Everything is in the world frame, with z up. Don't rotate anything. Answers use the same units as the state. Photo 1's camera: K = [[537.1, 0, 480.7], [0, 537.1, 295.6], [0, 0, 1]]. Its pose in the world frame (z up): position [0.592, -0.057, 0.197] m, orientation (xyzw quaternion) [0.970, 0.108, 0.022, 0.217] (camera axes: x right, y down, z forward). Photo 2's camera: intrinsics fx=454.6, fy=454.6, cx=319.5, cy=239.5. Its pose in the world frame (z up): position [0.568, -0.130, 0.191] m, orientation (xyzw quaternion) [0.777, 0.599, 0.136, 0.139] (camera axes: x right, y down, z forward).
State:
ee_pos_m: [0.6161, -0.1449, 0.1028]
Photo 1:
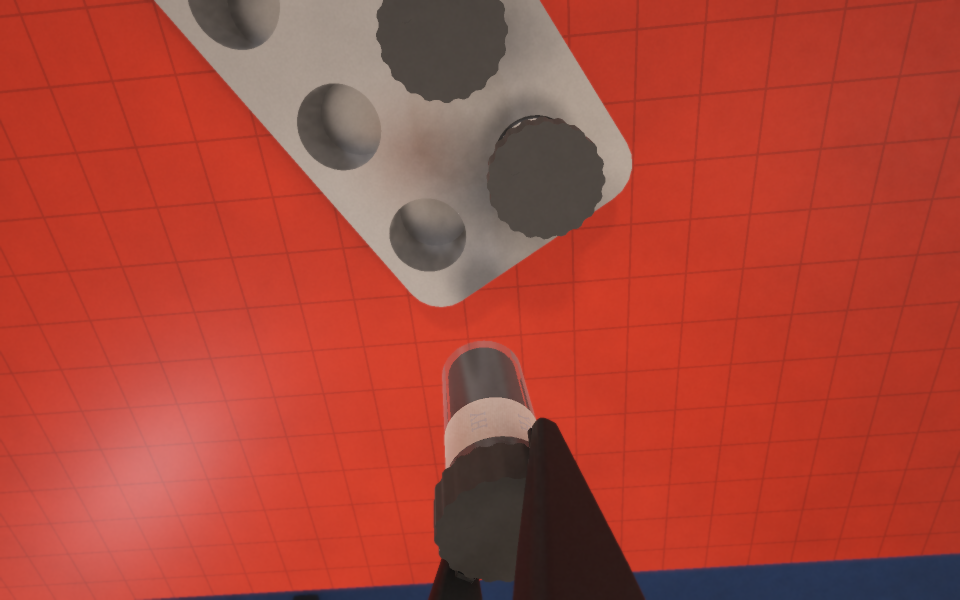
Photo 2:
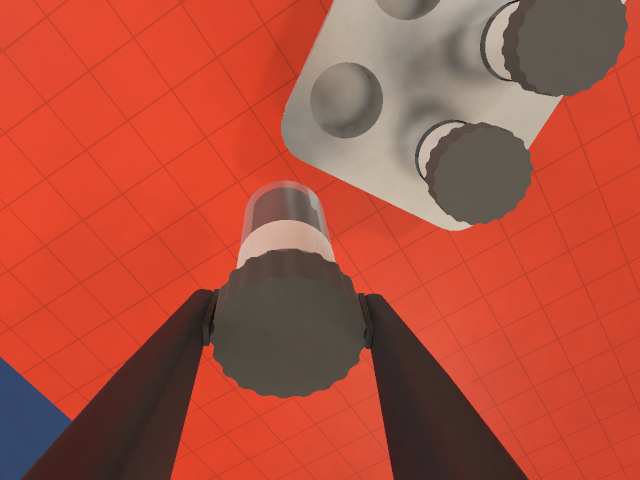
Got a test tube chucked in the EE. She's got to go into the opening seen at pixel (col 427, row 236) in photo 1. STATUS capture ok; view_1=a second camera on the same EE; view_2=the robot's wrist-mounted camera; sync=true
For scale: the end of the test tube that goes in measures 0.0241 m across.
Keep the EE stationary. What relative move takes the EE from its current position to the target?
[0.0000, 0.0000, 0.0000]

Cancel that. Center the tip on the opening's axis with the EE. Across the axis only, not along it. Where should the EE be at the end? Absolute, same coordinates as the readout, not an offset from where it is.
[0.5913, -0.1163, 0.1028]
